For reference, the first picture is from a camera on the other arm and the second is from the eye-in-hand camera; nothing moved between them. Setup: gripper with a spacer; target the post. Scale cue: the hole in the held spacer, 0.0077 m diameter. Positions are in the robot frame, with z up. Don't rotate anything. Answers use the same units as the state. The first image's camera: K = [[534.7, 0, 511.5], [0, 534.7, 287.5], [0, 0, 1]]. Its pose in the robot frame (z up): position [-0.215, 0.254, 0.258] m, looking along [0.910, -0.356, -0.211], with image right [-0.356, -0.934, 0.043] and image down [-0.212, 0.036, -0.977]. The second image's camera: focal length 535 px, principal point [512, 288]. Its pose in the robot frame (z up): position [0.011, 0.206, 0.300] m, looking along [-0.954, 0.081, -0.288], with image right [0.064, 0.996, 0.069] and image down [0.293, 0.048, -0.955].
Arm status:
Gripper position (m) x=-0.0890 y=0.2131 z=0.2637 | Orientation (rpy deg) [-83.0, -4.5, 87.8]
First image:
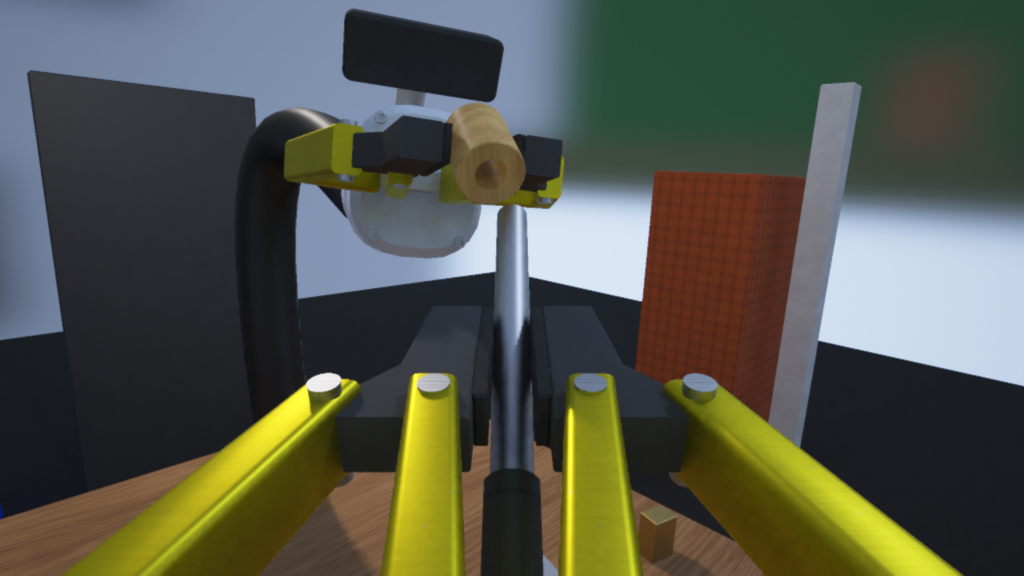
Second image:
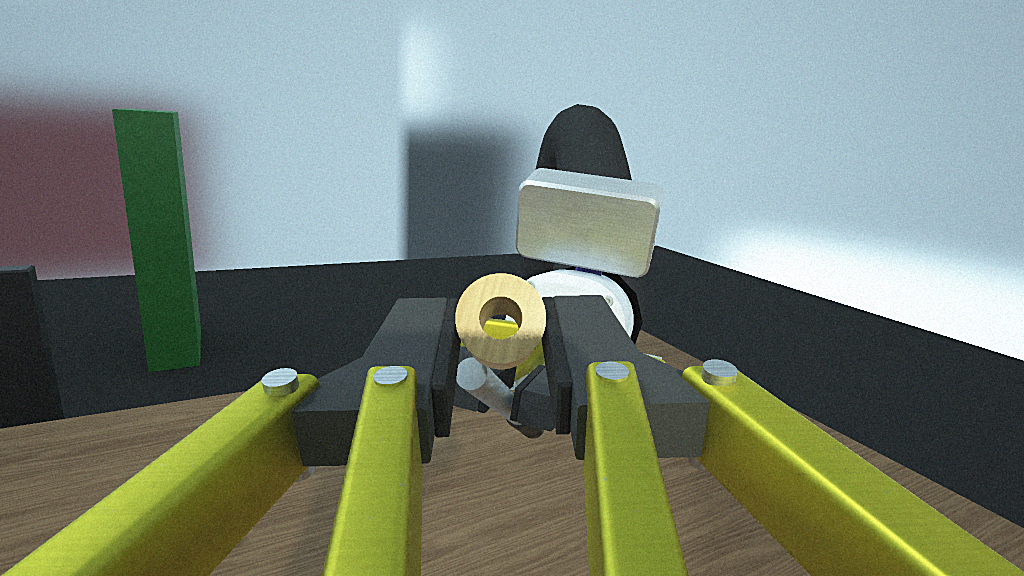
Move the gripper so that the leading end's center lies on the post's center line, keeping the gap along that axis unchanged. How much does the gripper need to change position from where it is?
x=0.0037 y=-0.0067 z=-0.0078
